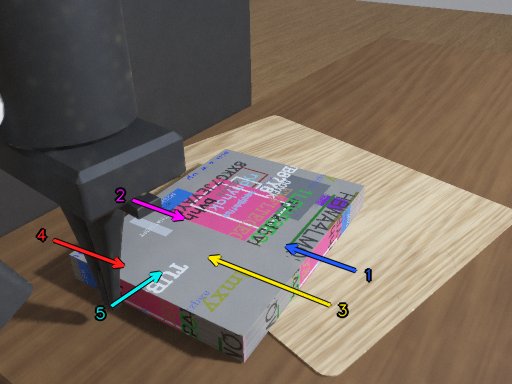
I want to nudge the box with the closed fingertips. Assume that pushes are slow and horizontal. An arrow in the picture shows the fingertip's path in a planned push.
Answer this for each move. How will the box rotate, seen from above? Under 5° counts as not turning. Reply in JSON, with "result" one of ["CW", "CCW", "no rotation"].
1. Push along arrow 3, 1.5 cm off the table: {"result": "CW"}
